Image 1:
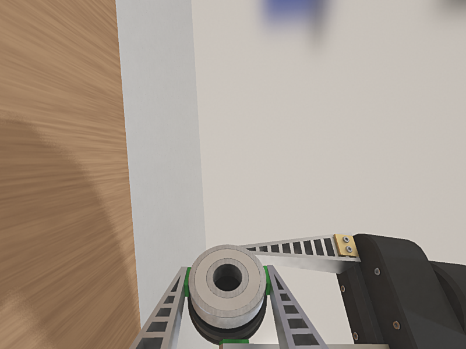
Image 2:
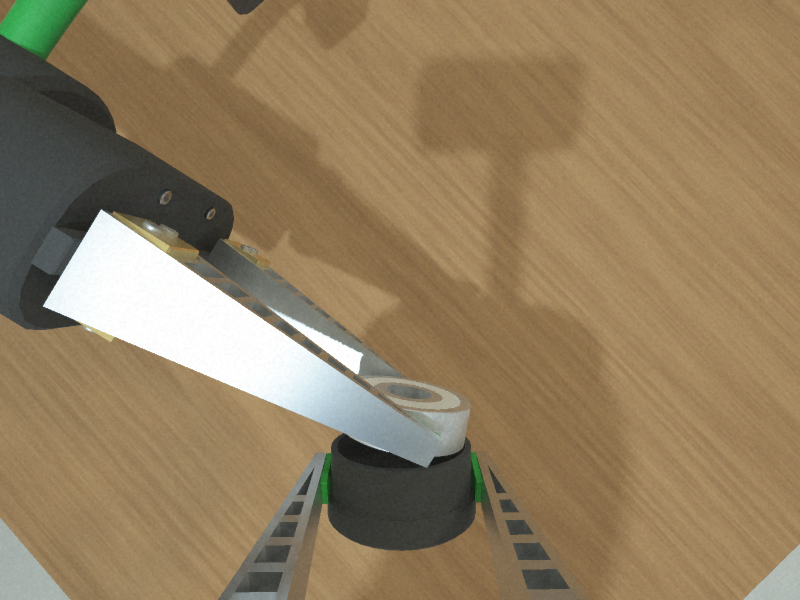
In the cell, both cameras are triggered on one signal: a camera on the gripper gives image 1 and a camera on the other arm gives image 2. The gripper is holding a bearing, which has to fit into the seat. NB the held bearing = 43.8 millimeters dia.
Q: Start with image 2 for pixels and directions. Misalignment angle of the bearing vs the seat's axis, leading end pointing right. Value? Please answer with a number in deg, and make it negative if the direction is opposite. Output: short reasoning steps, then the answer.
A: Leading end at [401, 430]
10 mm back along its center line: [406, 402]
If it were straight, that would be at [401, 402]
The difference has a component of 4.9 px right
At about 2.87 px/mm, that's 4.9 / 2.87 = 1.7 mm
Its back end leans asin(1.7 / 10) = 10° that way, so its leading end points left
So: -10
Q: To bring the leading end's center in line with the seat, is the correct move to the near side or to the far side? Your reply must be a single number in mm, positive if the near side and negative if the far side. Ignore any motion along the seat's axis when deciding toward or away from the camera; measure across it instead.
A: 0.0
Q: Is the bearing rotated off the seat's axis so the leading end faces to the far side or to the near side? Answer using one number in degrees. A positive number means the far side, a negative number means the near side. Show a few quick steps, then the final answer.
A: If it were straight, the bearing would be seen about 72° from end-on
It's seen about 72° from end-on
Its back end leans 72 - 72 = 0°
So: 0
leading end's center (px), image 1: [227, 288]
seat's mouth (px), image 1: [227, 291]
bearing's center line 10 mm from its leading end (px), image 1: [227, 280]
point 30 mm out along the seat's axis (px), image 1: [227, 274]
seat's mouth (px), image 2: [401, 442]
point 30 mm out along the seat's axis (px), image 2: [400, 357]
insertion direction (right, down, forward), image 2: [0.01, 1.00, 0.04]
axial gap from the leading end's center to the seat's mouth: 4.3 mm
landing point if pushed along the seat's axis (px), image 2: [401, 442]
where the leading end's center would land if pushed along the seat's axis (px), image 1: [227, 291]
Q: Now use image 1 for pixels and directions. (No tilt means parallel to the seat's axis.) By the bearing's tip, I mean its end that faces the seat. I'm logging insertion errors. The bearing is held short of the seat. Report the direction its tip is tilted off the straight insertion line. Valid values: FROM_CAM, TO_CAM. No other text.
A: TO_CAM
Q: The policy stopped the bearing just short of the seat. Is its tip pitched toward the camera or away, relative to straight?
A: Its tip is pitched toward the camera.
